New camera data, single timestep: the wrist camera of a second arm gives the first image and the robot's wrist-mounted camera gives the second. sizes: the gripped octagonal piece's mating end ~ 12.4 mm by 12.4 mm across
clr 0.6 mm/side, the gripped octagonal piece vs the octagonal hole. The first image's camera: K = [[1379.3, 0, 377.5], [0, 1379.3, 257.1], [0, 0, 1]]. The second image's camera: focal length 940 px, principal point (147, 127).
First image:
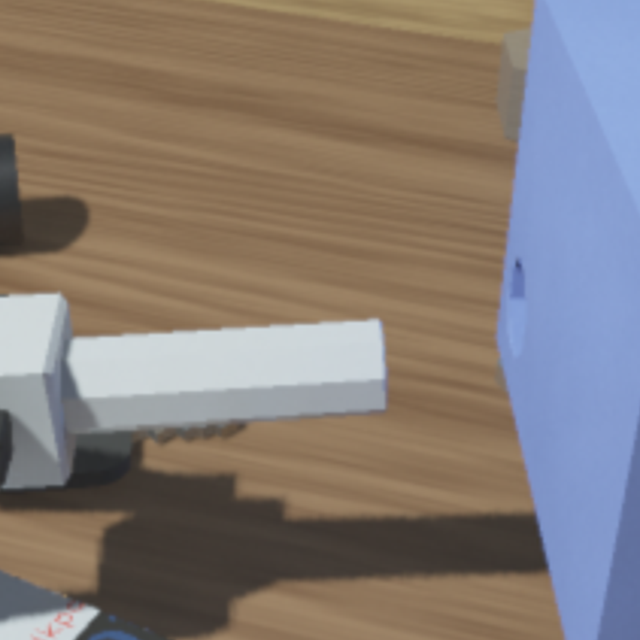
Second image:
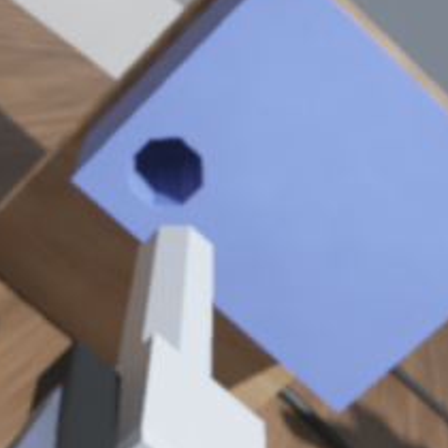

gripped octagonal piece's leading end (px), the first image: (383, 367)
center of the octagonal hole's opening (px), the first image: (516, 308)
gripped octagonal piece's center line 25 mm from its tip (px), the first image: (203, 378)
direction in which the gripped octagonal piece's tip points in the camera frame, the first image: [1.00, -0.06, 0.05]
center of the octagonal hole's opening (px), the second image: (166, 172)
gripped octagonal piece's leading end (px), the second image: (176, 257)
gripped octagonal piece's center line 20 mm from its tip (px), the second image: (169, 319)
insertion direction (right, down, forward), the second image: [0.04, -0.28, 0.96]
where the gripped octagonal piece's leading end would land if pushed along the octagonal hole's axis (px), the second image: (177, 216)
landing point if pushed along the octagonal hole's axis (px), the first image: (520, 368)

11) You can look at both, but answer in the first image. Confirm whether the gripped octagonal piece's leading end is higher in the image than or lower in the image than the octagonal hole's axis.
lower

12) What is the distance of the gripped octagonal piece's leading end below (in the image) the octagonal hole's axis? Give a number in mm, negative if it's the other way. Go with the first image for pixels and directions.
8.5

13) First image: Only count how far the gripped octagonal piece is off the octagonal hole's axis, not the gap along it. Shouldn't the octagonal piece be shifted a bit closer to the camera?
No

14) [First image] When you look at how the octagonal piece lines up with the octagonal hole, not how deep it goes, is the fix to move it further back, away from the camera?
Yes

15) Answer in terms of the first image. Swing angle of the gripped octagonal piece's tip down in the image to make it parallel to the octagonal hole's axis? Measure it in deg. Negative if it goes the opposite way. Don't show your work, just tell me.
4

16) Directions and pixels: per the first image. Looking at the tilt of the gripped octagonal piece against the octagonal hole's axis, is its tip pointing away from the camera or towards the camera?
towards

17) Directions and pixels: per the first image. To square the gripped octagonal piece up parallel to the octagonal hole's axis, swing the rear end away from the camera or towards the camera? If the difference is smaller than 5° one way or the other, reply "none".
none
